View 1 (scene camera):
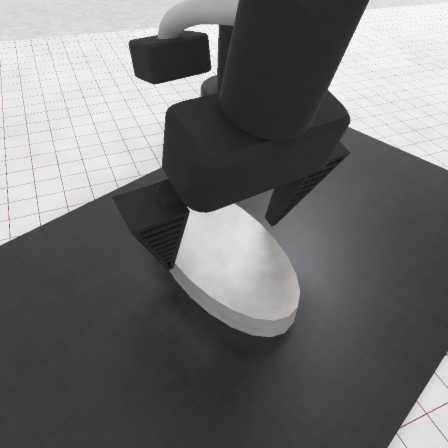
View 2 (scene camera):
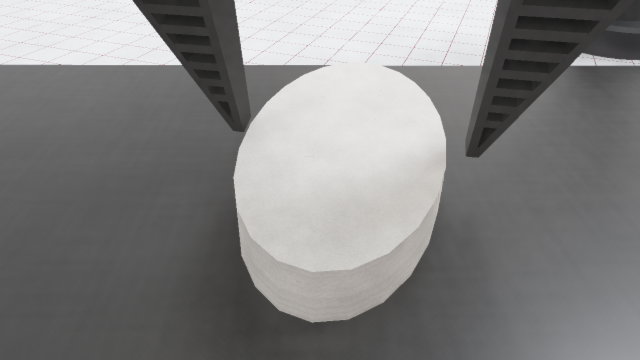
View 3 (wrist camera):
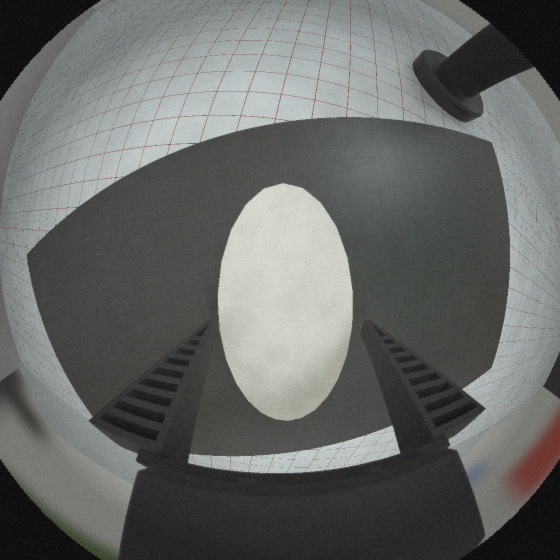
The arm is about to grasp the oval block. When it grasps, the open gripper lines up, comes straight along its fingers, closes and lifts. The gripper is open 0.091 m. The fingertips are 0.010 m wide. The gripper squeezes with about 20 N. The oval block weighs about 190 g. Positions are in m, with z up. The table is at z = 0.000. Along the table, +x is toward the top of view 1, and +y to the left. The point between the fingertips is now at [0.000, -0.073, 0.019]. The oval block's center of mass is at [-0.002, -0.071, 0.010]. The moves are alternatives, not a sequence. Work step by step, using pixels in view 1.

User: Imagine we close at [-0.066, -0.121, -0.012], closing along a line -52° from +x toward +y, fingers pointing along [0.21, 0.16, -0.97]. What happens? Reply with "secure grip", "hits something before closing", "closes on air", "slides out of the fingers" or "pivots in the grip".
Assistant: Open fingertips: [236, 373] and [327, 307]
Their height above the table: -0.012 m
Way in: a finger hits the table at [342, 303].
Answer: hits something before closing

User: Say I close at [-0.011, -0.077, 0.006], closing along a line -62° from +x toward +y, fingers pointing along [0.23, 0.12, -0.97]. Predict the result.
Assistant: Open fingertips: [172, 281] and [273, 244]
Their height above the table: 0.006 m
Way in: clear.
The fingers overlap it by 0.016 m from their tips.
Width at the pads: 0.080 m
Once gripped, the pads press on it about 5° from head-on.
Weight: about 190 g
Center of mass: [218, 249]
The pads can hold that.
Answer: It's held firmly, and lifts cleanly.

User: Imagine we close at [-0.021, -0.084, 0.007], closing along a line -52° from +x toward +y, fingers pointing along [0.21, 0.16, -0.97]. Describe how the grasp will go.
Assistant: Open fingertips: [186, 299] and [277, 246]
Their height above the table: 0.007 m
Way in: clear.
The fingers overlap it by 0.015 m from their tips.
Width at the pads: 0.078 m
Once gripped, the pads press on it head-on.
Weight: about 190 g
Center of mass: [218, 249]
The pads can hold that.
Answer: It's held firmly, and lifts cleanly.

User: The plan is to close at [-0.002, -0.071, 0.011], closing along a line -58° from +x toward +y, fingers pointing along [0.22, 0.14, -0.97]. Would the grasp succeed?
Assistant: Open fingertips: [167, 271] and [263, 230]
Their height above the table: 0.011 m
Way in: clear.
The fingers overlap it by 0.011 m from their tips.
Width at the pads: 0.080 m
Once gripped, the pads press on it head-on.
Weight: about 190 g
Center of mass: [218, 249]
The pads can hold that.
Answer: Yes

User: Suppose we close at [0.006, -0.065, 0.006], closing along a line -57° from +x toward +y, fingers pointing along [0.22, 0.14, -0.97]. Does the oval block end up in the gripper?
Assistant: Open fingertips: [162, 268] and [256, 227]
Their height above the table: 0.006 m
Way in: clear.
The fingers overlap it by 0.017 m from their tips.
Width at the pads: 0.080 m
Once gripped, the pads press on it head-on.
Weight: about 190 g
Center of mass: [218, 249]
The pads can hold that.
Answer: Yes.

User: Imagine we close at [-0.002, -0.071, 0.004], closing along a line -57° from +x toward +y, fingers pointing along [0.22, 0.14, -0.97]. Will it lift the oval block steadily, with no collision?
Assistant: Open fingertips: [169, 277] and [263, 234]
Their height above the table: 0.004 m
Way in: clear.
The fingers overlap it by 0.018 m from their tips.
Width at the pads: 0.080 m
Once gripped, the pads press on it head-on.
Weight: about 190 g
Center of mass: [218, 249]
The pads can hold that.
Answer: Yes.
